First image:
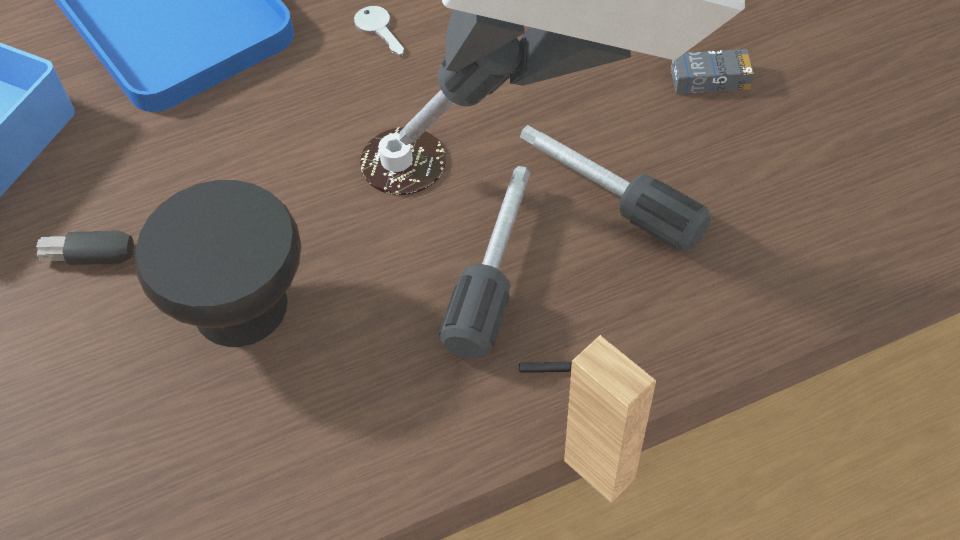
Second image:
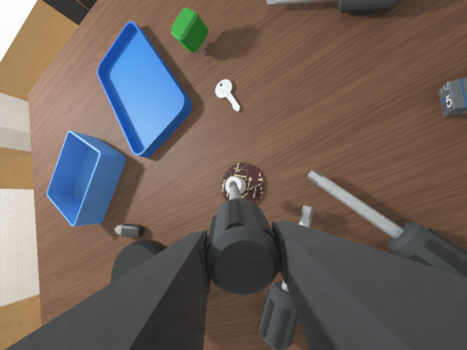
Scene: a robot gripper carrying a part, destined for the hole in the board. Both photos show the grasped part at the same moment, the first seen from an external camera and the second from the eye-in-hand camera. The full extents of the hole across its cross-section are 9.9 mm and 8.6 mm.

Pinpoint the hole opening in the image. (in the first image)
[394, 145]
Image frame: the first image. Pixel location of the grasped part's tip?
[405, 137]
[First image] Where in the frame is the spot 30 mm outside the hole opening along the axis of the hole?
[389, 109]
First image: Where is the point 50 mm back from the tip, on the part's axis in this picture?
[441, 101]
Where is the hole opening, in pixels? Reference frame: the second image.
[233, 185]
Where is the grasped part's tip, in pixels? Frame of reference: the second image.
[234, 189]
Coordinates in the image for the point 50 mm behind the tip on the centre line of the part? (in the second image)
[236, 206]
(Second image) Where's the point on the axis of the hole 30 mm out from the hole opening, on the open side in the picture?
[217, 183]
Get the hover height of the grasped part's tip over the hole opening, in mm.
12.0 mm
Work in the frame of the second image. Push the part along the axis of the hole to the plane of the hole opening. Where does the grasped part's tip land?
[239, 190]
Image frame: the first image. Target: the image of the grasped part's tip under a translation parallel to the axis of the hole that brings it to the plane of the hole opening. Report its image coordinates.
[407, 152]
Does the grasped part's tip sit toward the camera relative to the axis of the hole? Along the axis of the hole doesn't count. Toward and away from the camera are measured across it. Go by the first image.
Yes
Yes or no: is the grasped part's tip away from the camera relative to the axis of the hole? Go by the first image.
No
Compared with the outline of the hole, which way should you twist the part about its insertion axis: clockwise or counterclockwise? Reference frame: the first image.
Twist it clockwise.
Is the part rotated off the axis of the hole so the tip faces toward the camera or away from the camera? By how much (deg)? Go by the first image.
Away, 21 degrees
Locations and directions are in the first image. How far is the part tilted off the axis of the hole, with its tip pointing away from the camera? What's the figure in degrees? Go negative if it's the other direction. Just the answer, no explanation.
21
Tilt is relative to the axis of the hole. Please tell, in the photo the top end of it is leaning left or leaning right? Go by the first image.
right
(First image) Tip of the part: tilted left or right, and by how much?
Left by 24°
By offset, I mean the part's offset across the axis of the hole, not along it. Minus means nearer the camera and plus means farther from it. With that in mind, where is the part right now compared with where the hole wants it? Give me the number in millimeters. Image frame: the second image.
-8.0 mm
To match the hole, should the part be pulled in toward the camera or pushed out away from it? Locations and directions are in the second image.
Pushed out
